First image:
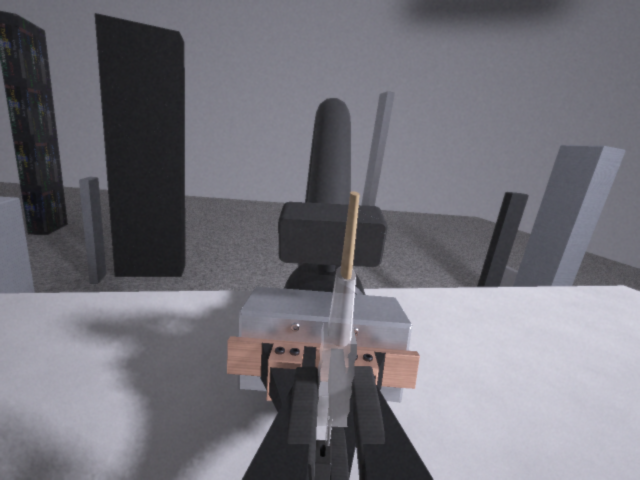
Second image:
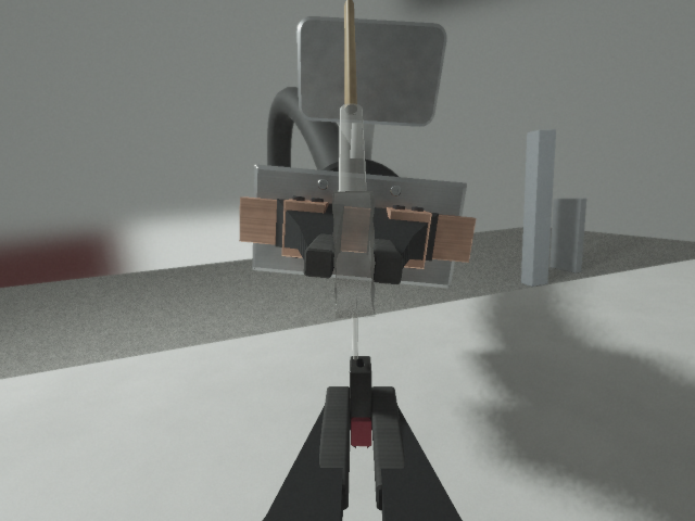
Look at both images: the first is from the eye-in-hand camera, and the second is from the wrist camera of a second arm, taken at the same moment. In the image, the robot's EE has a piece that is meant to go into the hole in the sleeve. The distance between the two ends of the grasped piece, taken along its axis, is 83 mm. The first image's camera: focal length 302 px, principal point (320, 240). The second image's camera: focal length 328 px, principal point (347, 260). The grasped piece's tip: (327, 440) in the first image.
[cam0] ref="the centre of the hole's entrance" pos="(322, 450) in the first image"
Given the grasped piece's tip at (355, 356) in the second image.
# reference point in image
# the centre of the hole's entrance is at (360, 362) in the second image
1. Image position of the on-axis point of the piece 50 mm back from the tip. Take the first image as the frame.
(341, 311)

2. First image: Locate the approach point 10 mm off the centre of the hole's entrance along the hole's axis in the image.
(325, 427)

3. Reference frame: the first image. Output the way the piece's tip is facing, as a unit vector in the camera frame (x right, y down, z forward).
[-0.07, 0.94, 0.32]

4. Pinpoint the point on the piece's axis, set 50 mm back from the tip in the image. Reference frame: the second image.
(352, 161)

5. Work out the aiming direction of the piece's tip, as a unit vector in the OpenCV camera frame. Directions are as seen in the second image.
[0.02, 0.99, 0.17]

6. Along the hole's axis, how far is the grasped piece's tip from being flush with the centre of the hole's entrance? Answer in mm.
2.7 mm

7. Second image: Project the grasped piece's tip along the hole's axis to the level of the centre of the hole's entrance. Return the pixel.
(355, 365)

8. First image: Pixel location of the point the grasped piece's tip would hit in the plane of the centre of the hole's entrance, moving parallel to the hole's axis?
(326, 446)

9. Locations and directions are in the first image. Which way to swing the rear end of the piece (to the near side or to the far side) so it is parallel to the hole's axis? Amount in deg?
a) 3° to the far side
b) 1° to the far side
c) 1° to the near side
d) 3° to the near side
a

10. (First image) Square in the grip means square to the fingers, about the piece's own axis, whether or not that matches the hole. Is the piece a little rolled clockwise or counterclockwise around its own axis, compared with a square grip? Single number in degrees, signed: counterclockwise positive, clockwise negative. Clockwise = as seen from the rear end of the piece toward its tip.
2

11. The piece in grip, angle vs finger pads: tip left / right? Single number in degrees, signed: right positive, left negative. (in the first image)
-6

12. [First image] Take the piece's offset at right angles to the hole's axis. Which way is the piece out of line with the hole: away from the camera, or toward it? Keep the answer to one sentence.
It is out of line away from the camera.

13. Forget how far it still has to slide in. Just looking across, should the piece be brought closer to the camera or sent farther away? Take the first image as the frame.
closer

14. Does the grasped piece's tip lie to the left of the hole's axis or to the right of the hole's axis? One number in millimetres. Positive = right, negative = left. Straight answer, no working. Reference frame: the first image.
1.2

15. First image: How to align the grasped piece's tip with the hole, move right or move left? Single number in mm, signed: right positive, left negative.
-1.2

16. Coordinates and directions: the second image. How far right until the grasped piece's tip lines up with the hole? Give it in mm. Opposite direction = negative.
1.3
